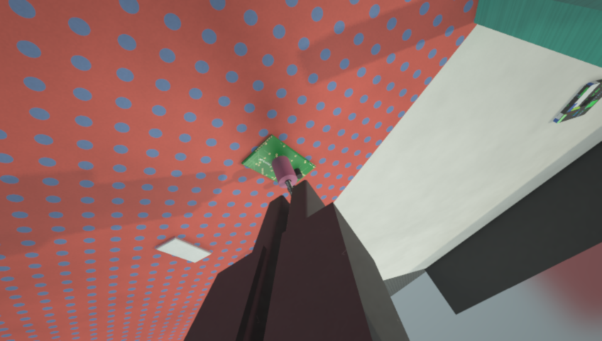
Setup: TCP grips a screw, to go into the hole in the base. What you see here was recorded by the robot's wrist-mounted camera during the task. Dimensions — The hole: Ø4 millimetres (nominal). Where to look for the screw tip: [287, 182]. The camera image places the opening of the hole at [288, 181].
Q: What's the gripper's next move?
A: It's lined up and straight, so guide it straight in.
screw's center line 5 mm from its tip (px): [290, 188]
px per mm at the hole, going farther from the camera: 1.1
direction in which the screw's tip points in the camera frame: [-0.34, -0.68, 0.65]
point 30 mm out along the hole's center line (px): [305, 225]
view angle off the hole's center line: 51 degrees
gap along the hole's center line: 0.2 mm
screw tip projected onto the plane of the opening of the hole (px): [287, 182]
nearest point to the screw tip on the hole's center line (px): [288, 181]
